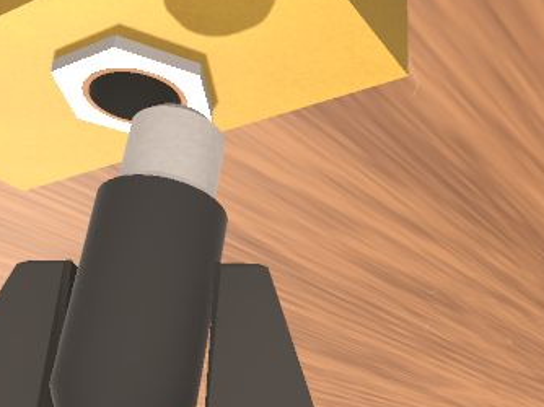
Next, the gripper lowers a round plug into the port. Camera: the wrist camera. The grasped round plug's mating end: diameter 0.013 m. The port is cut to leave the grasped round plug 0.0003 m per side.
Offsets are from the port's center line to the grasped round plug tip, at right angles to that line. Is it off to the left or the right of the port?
right

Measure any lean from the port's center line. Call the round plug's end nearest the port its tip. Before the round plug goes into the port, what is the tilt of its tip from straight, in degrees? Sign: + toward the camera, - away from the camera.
-4°

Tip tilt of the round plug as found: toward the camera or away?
As found, the tip is tilted 4° away from the camera.

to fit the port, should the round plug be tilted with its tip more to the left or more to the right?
left

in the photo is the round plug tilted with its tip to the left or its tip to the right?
right

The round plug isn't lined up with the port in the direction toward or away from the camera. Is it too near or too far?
Too near
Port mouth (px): (135, 98)
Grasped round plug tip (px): (180, 124)
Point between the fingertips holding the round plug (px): (147, 266)
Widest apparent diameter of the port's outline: 95 px
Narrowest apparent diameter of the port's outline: 48 px
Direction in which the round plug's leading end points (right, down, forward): [0.09, -0.92, 0.38]
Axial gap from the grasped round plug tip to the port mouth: 7.2 mm
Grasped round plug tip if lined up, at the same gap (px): (131, 141)
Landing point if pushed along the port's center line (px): (184, 79)
